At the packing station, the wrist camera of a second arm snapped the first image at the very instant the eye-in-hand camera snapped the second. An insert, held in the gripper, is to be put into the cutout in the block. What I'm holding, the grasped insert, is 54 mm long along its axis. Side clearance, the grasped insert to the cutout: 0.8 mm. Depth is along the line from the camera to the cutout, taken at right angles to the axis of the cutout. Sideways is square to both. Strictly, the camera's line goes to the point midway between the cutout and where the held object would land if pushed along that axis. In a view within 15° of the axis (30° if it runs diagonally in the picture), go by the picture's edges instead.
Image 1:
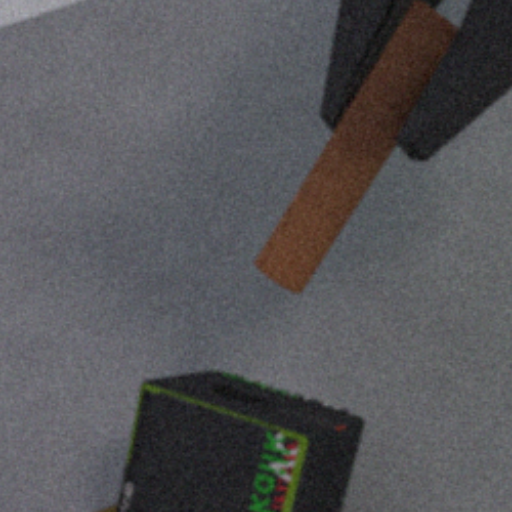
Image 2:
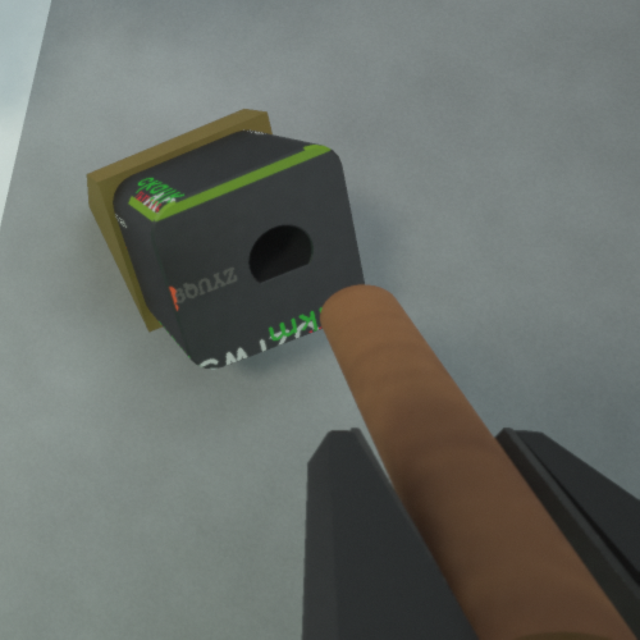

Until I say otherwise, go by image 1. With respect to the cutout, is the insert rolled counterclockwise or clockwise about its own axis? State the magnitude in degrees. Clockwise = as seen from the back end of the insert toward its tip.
0 deg

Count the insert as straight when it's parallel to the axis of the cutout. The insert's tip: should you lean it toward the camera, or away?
toward

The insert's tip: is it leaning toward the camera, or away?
away

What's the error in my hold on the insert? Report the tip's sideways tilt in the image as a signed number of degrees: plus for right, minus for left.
-19°

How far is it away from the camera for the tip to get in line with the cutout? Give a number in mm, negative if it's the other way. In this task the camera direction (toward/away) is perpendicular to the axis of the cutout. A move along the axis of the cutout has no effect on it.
-0.8

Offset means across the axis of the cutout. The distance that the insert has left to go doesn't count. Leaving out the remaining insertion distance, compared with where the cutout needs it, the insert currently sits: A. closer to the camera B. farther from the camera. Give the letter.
B

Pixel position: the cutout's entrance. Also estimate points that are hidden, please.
[242, 395]

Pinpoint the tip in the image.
[277, 277]

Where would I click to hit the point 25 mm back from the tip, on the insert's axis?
[349, 164]

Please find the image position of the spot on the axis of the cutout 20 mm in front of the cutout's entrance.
[264, 296]

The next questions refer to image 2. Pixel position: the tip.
[359, 315]

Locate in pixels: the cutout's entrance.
[281, 256]

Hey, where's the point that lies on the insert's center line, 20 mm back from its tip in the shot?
[405, 396]

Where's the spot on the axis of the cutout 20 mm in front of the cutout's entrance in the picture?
[348, 294]

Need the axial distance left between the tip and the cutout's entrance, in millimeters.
24.1 mm

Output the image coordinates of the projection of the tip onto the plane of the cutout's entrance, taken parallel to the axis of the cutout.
[276, 265]

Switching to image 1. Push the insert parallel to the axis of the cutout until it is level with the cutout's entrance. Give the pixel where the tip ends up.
[250, 396]

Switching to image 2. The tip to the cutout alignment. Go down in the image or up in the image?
Up

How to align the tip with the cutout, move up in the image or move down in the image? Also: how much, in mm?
Up, 1.9 mm

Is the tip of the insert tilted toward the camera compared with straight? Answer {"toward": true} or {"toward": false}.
{"toward": false}

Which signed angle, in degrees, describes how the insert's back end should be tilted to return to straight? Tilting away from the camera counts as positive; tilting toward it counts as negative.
+13°
